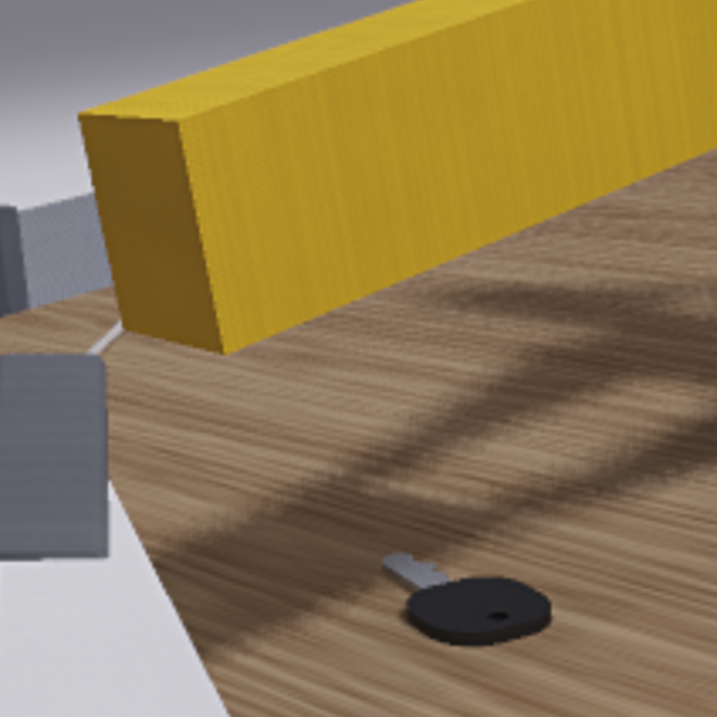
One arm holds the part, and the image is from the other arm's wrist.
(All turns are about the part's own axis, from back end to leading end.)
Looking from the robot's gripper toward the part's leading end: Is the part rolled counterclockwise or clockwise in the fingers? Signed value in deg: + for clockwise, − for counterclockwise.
7
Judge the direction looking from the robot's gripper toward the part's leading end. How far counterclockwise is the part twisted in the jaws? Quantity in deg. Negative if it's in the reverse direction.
-7
